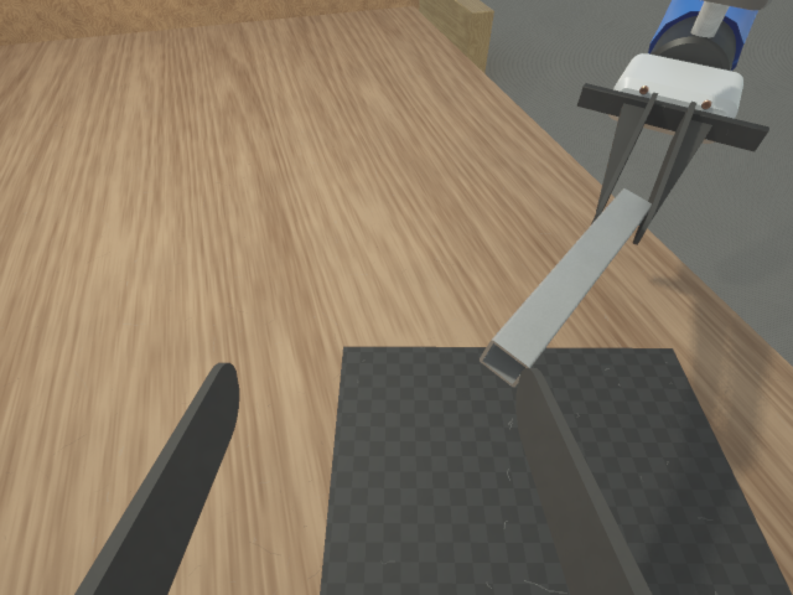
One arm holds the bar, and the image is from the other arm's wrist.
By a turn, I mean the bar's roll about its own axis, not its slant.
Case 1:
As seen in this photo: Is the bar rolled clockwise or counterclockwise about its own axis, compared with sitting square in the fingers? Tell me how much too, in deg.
9° clockwise
